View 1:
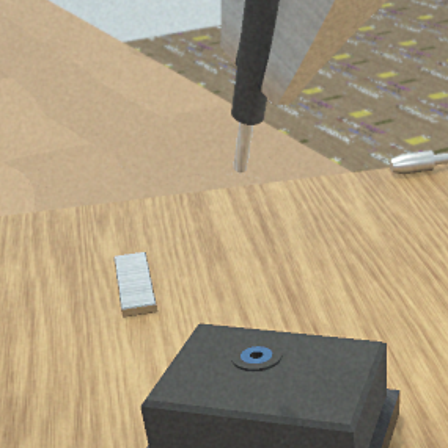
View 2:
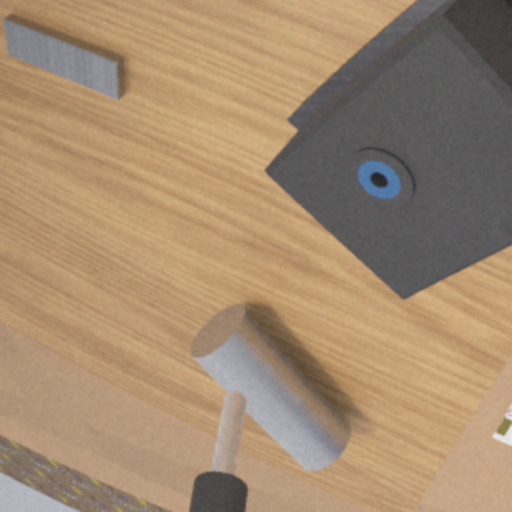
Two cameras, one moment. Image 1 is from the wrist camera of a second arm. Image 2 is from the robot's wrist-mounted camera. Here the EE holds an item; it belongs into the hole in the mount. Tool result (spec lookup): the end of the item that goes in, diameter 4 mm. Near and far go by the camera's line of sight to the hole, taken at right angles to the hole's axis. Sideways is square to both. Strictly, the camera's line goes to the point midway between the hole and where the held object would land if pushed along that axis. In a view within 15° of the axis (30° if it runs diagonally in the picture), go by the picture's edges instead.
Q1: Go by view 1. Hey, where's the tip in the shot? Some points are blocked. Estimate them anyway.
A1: (239, 169)
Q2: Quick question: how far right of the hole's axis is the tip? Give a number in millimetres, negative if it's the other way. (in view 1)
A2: 0.6
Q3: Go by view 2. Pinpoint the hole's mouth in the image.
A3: (379, 180)
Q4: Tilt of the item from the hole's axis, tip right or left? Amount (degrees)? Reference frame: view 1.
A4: left, 11 degrees
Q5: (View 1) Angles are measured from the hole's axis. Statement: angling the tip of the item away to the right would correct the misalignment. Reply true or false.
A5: true
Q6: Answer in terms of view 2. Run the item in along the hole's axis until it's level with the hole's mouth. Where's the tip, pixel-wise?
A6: (377, 177)
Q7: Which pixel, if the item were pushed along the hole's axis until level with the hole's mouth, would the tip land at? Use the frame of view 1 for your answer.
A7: (258, 353)
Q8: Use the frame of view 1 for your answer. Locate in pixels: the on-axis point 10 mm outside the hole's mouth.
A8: (253, 328)
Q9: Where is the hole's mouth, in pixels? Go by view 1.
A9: (256, 355)
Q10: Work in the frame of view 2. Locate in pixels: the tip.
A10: (236, 396)
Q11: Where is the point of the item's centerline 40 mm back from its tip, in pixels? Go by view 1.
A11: (258, 37)
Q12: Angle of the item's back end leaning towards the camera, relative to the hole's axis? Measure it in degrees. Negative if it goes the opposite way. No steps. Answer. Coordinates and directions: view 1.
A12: 18
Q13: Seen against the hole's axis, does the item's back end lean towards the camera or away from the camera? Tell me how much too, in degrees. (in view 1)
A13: towards, 18 degrees
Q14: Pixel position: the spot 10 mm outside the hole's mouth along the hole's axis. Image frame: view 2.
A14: (359, 207)
